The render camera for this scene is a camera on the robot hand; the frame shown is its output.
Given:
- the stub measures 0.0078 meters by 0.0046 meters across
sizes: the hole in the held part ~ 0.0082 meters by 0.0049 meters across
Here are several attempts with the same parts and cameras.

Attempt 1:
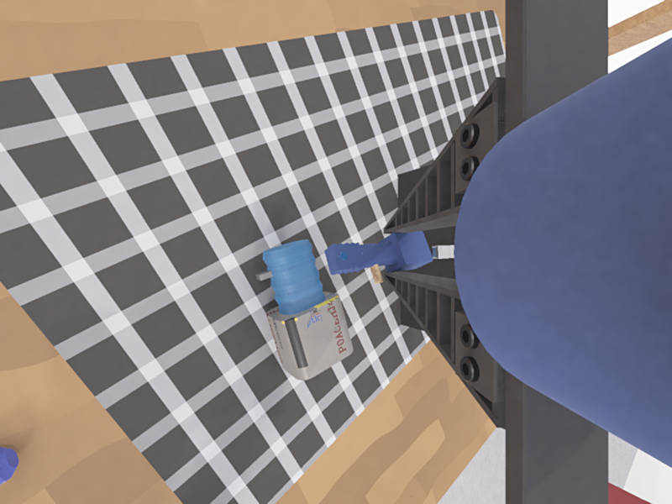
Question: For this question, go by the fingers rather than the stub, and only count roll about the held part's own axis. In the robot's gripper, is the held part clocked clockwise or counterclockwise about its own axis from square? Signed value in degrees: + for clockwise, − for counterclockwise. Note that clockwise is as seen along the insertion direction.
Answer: -21
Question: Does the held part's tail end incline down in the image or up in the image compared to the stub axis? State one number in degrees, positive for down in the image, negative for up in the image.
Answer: 3
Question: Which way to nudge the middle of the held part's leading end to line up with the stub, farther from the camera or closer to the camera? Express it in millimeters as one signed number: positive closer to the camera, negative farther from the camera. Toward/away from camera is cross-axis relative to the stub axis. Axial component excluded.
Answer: 1.9
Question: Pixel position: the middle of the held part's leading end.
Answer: (418, 250)
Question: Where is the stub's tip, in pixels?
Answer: (433, 252)
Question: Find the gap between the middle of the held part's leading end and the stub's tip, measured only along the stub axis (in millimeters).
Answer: 11.3

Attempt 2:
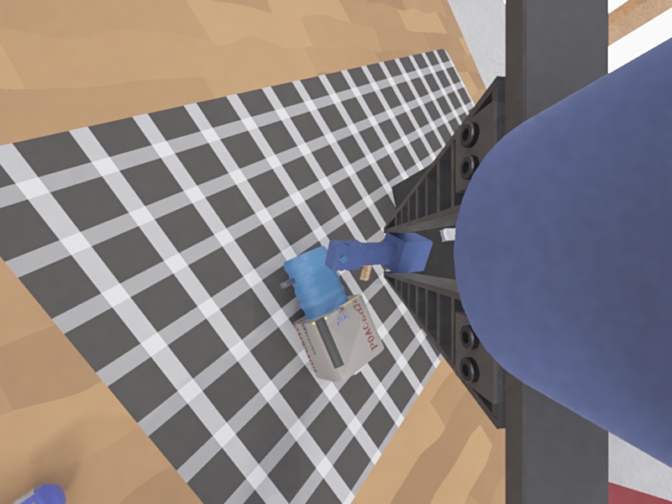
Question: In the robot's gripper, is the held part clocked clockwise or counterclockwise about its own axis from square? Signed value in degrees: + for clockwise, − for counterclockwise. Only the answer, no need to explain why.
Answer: 24
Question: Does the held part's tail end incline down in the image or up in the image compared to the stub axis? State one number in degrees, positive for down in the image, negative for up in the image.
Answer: -2
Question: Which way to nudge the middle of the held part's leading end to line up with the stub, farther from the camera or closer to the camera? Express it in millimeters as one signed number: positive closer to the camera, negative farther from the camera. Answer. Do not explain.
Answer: -2.3
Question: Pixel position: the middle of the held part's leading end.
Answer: (418, 251)
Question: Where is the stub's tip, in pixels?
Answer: (442, 235)
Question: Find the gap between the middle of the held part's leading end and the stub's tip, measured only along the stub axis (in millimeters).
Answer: 27.3

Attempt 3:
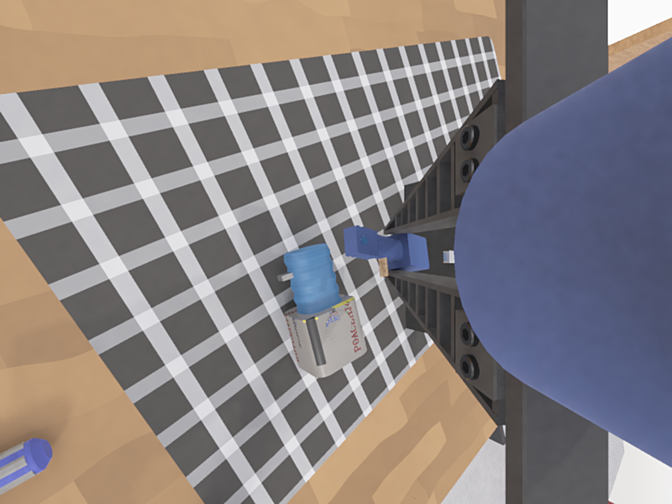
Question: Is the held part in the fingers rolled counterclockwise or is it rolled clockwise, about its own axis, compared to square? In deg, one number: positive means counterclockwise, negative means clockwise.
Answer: 11
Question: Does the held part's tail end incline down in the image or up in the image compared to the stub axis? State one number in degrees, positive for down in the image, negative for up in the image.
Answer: -6
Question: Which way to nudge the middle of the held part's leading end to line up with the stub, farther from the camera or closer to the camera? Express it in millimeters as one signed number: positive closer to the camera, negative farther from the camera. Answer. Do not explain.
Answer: 1.5
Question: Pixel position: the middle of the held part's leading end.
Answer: (415, 255)
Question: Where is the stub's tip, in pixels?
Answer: (445, 256)
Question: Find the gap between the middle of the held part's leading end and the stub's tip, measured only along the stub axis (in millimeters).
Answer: 26.9

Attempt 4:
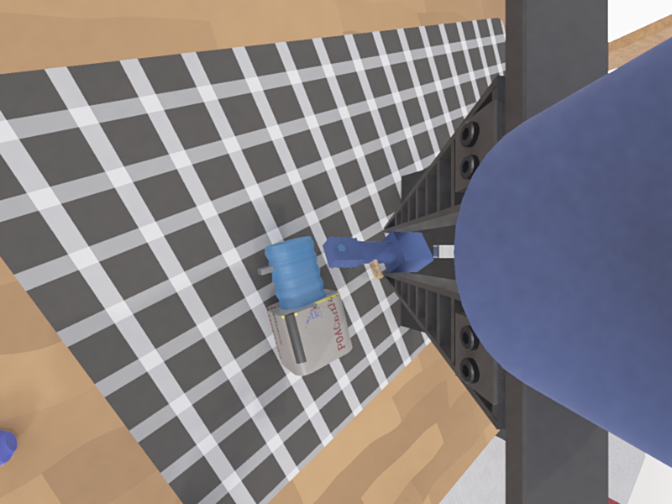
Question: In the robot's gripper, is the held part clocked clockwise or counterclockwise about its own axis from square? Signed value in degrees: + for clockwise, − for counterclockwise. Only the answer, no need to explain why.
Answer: -31
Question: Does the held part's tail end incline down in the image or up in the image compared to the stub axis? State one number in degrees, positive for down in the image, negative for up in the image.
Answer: 0
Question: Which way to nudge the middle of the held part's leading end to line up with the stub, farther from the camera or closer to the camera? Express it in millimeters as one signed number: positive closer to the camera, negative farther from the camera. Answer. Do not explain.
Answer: 1.2
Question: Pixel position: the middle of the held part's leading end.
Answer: (418, 252)
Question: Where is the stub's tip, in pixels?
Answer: (434, 251)
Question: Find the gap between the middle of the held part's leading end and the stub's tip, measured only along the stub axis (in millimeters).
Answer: 12.6

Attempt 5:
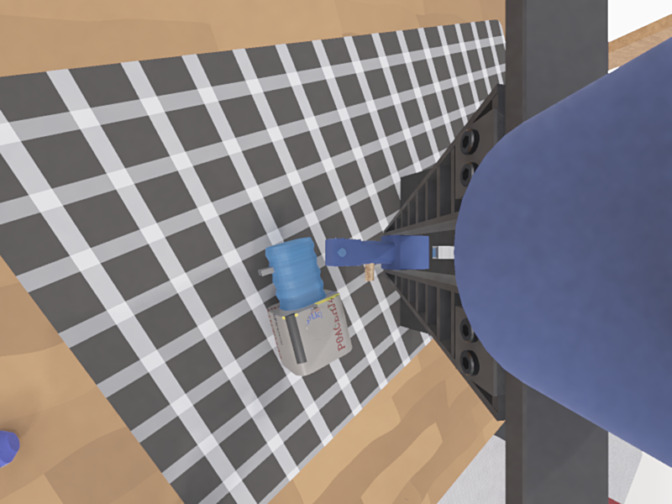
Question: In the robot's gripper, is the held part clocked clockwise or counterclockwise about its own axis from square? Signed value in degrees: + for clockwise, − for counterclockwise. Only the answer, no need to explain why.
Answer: 0
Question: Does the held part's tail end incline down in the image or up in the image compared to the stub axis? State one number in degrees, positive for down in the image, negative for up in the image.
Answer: 0
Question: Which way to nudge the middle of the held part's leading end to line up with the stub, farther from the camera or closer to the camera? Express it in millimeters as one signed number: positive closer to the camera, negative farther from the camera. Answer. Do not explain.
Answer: -0.1
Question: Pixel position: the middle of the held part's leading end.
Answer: (418, 252)
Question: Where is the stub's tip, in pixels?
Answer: (434, 252)
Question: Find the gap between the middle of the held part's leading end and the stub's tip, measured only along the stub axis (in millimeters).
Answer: 13.6

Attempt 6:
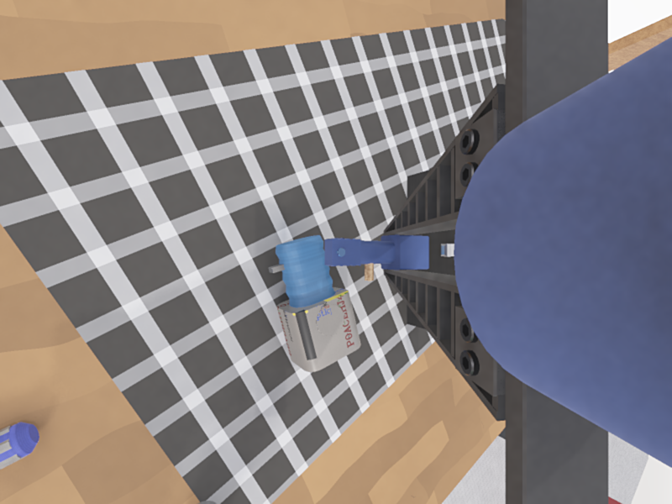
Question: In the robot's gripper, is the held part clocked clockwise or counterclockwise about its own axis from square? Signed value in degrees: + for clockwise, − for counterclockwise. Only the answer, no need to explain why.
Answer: 0
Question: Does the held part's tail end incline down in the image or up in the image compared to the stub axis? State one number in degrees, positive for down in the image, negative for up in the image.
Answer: 0
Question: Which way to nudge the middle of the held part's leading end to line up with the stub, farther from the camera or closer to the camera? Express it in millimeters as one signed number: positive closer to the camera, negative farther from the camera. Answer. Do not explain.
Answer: 1.6
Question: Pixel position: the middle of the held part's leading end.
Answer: (419, 252)
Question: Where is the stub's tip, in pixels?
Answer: (442, 250)
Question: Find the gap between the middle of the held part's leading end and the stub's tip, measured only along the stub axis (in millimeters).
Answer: 19.3
